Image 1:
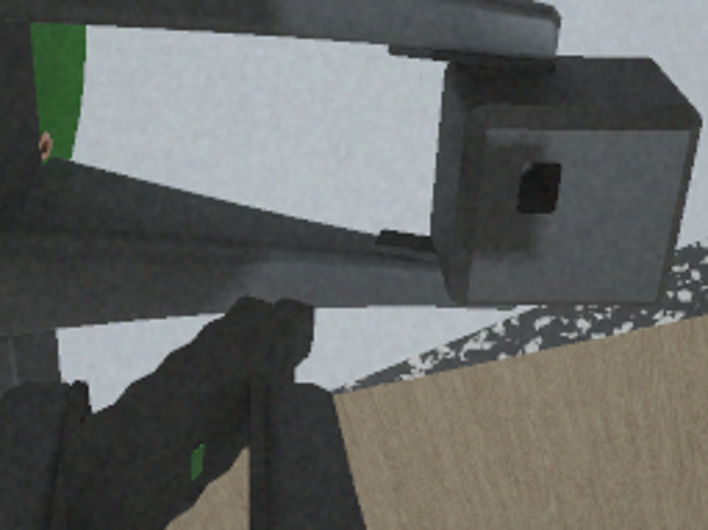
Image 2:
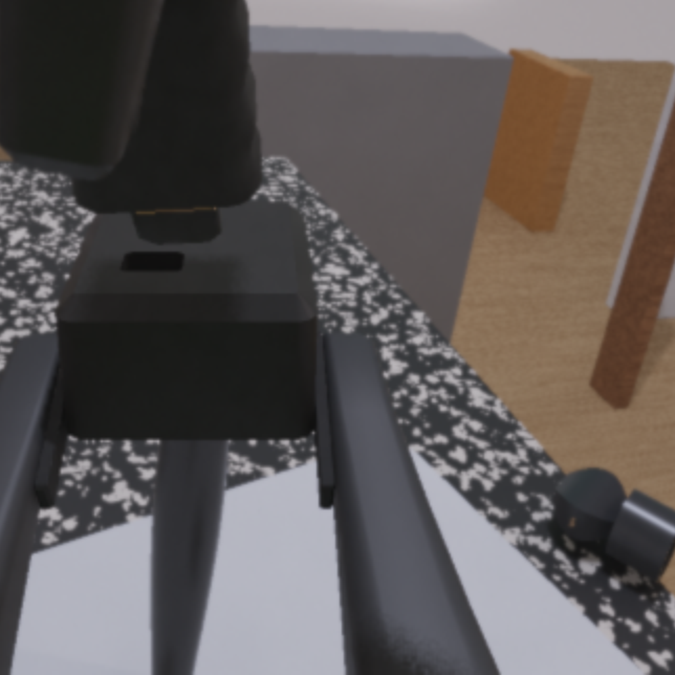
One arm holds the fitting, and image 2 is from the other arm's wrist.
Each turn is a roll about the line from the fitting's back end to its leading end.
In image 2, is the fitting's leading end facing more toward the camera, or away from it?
Away
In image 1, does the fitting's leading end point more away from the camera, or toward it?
Away
